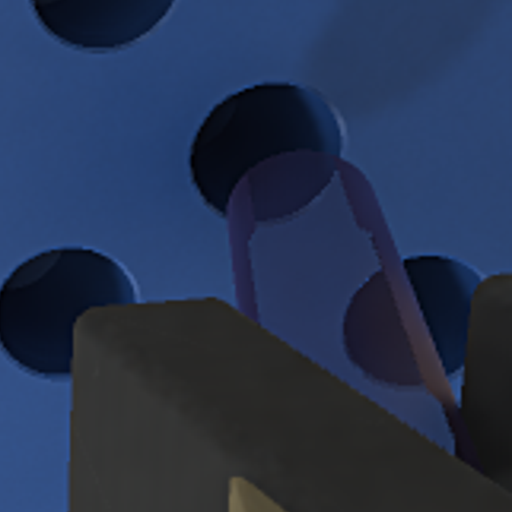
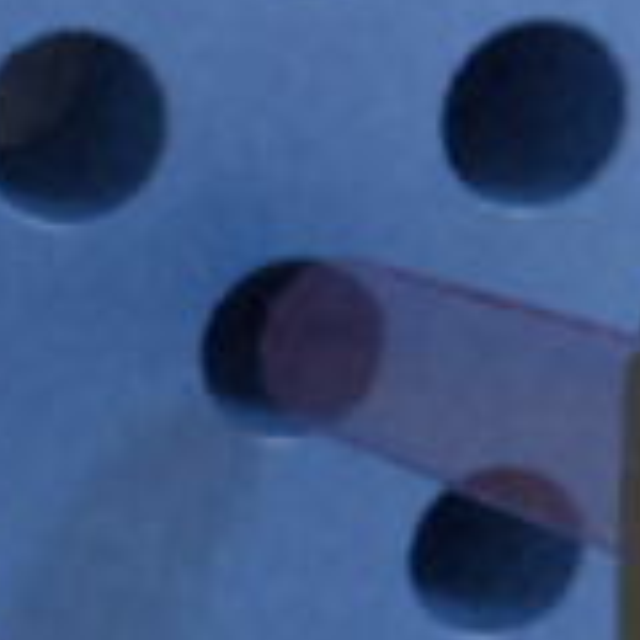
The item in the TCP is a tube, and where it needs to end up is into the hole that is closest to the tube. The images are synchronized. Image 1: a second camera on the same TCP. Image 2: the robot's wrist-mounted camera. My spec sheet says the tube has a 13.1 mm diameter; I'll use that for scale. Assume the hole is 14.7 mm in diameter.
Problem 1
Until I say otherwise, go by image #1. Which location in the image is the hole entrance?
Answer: (267, 154)
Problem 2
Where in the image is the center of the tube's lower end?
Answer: (300, 210)
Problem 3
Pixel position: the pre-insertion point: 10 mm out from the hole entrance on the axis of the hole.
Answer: (308, 180)
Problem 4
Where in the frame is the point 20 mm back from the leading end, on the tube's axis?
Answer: (319, 286)
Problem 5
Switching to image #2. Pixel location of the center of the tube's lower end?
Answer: (329, 341)
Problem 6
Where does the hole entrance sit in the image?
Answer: (293, 351)
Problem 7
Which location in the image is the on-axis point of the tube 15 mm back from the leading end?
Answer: (466, 388)
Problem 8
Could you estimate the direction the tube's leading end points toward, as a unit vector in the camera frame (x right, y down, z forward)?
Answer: [-0.40, -0.18, 0.90]
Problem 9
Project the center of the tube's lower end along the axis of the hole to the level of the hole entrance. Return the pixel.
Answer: (291, 308)
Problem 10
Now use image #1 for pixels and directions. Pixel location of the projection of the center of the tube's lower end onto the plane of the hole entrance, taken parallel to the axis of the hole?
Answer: (266, 187)
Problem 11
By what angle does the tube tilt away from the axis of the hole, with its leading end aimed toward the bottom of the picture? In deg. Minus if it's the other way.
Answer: -4
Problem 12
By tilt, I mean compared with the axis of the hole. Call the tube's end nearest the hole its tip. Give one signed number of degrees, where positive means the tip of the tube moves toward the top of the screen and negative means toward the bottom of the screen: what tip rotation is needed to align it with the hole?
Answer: -4
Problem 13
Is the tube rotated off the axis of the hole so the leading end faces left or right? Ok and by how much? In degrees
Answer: 17° right
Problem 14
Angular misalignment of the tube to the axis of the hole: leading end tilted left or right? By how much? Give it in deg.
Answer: 17° right
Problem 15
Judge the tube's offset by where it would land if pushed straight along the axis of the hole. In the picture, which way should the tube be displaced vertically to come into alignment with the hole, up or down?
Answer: Up
